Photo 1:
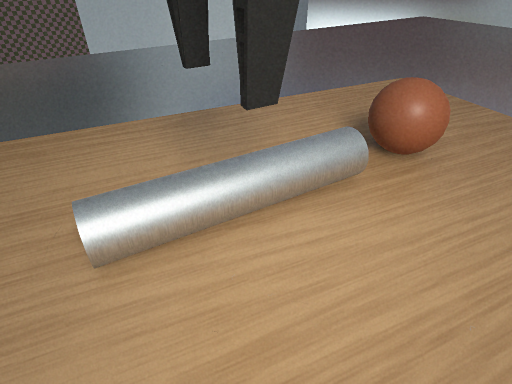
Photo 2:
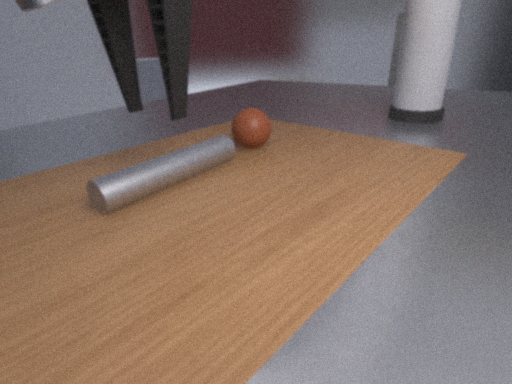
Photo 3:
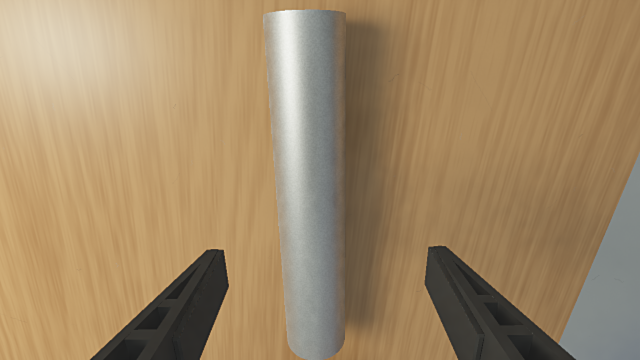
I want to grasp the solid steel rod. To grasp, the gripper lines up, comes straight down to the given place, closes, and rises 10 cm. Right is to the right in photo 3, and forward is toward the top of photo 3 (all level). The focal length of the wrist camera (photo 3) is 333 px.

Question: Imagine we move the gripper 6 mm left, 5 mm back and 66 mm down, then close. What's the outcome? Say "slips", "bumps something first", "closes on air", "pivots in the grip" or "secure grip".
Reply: secure grip
